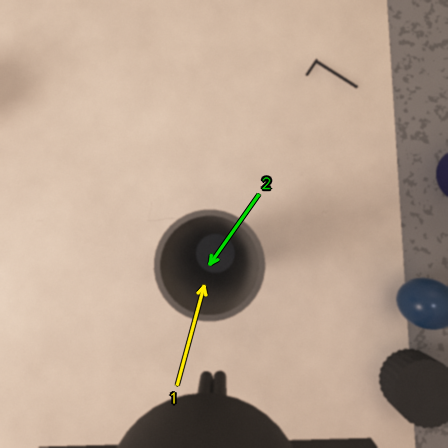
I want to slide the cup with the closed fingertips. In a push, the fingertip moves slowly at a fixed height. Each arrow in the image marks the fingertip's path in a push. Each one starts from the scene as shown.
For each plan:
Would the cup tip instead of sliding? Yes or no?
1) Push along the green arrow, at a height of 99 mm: Yes
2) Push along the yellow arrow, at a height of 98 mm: Yes
